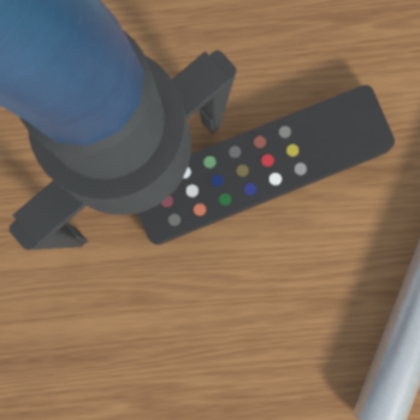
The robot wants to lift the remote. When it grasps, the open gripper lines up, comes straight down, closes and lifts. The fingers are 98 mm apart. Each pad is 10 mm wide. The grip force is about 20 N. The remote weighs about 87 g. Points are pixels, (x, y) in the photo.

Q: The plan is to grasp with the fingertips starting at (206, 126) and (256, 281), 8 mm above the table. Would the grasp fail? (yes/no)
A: no
